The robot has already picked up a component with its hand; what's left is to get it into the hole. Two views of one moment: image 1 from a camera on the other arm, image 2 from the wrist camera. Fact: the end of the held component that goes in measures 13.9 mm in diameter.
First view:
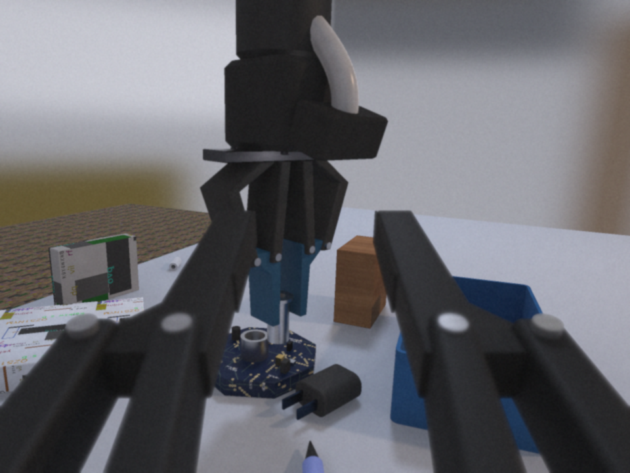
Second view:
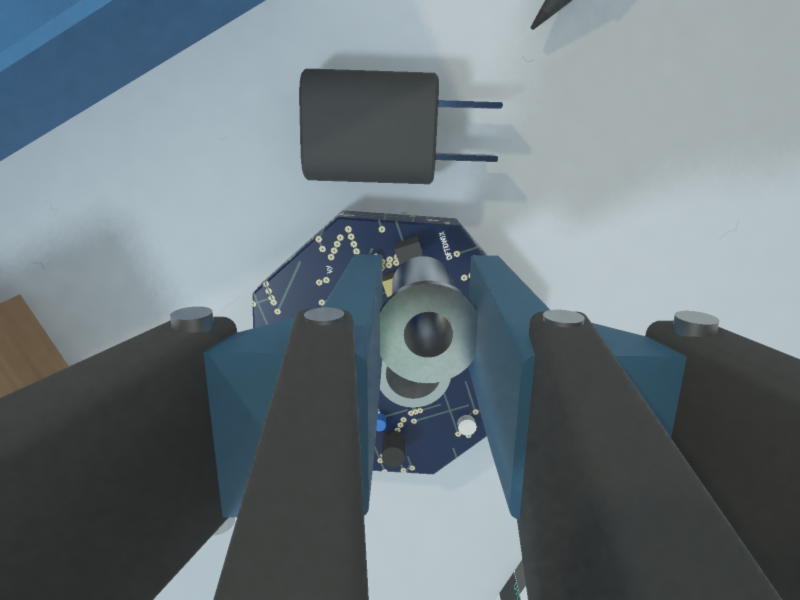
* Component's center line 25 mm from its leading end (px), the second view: (427,325)
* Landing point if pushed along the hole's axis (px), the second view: (421,277)
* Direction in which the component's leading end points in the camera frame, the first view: [-0.03, 0.97, 0.23]
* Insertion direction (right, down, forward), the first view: [-0.03, 0.97, 0.23]
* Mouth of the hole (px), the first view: (254,335)
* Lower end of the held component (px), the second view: (422,286)
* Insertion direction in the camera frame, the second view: [0.00, -0.31, 0.95]
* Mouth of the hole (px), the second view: (413,374)
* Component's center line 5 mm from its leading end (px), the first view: (278,331)

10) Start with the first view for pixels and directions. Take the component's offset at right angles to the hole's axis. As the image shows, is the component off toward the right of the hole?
Yes

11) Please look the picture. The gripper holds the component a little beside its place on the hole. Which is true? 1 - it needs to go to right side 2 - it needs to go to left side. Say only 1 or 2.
2
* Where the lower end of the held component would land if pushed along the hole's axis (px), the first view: (277,349)

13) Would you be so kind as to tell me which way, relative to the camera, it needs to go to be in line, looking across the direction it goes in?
Away from the camera

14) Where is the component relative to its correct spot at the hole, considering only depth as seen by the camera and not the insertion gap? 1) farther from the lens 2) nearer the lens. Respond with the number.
2
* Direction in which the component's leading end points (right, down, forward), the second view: [0.00, -0.31, 0.95]
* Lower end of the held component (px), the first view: (278,339)
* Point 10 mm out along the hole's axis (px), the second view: (414,392)
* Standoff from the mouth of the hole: 7.5 mm
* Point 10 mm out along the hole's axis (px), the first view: (254,322)

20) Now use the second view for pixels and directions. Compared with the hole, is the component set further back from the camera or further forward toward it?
Further forward

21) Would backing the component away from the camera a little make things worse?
No
